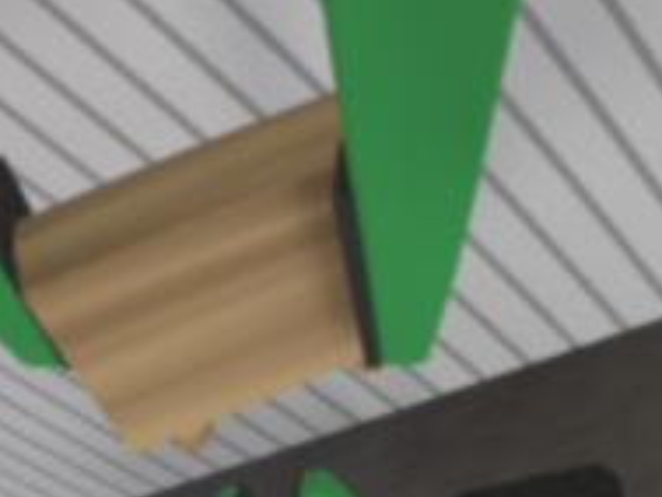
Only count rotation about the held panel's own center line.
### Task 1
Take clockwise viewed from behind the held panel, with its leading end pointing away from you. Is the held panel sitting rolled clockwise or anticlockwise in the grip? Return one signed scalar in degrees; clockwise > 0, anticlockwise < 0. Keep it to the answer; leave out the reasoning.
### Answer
-24

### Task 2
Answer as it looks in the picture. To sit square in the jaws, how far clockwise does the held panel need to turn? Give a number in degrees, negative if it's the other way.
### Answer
24

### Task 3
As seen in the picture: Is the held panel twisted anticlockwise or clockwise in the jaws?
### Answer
anticlockwise
